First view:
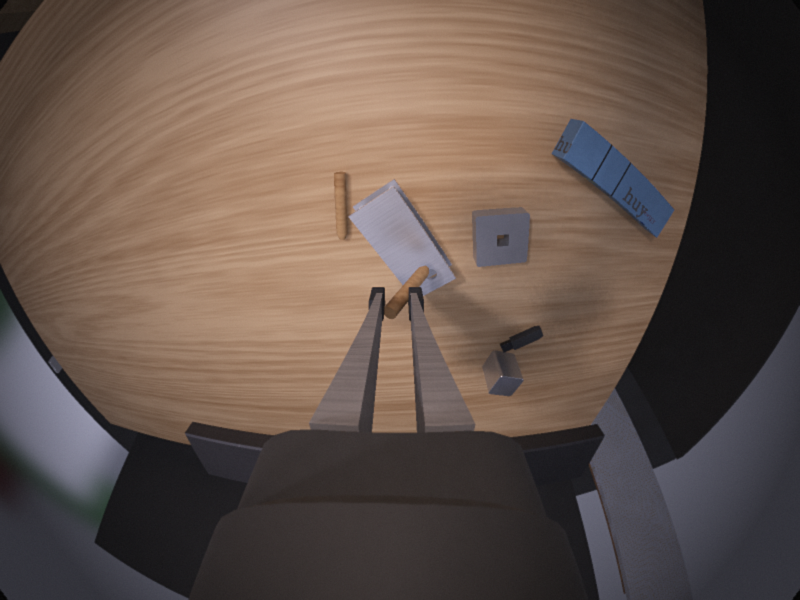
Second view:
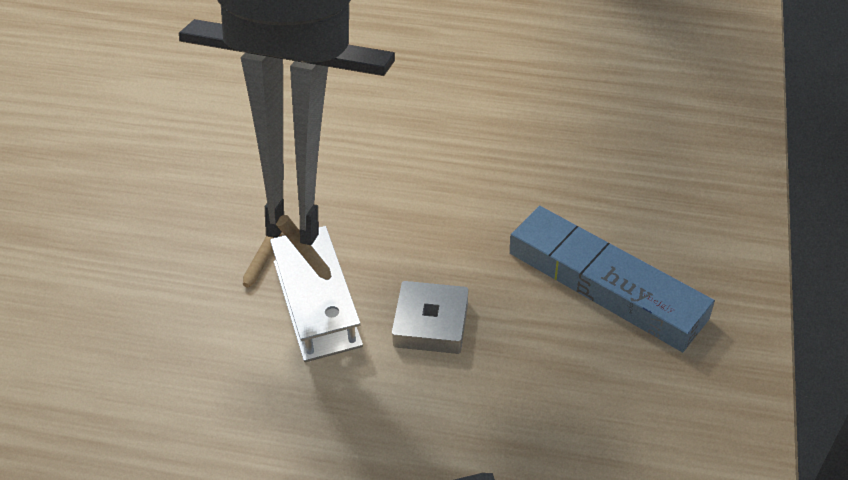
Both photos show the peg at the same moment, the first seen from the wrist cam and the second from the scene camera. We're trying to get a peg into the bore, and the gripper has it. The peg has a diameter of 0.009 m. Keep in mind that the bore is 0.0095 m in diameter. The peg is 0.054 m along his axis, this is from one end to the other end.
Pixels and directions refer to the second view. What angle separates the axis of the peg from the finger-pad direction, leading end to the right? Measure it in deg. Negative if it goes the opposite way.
27

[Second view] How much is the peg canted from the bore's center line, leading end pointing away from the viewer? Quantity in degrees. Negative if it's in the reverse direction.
-10

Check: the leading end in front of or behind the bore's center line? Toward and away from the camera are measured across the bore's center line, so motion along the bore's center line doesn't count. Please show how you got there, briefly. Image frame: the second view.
The second view: leading end at [328, 277], bore at [332, 311]
The first view: leading end at [425, 268], bore at [431, 274]
Let g be the gap along the axis, d the offset away from the second view's camera, and s the offset to the right in the second view
s ≈ 0.7 mm
In the second view it looks 21.6 mm out along the axis: 0.62 g + 0.78 d = 21.6
In the first view it looks -4.6 mm out along the axis: 0.52 g - 0.83 d - 0.21 s = -4.6
Solving: g = 15.7 mm, d = 15.2 mm
Answer: Behind

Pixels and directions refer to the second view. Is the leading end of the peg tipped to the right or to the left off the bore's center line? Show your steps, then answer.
Leading end at [328, 277]
50 mm back along its center line: [286, 225]
If it were straight, that would be at [321, 224]
The difference has a component of 35.3 px to the left
At about 1.67 px/mm, that's 35.3 / 1.67 = 21.1 mm
Its tail end leans asin(21.1 / 50) = 25° that way, so its leading end points to the right
Answer: Right
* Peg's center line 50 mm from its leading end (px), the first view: [392, 308]
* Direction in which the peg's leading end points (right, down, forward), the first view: [0.45, -0.55, 0.70]
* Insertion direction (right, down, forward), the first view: [0.00, -0.58, 0.81]
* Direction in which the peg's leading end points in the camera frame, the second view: [0.46, 0.66, 0.60]
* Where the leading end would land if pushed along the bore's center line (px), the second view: [330, 293]
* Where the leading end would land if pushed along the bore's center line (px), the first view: [424, 258]
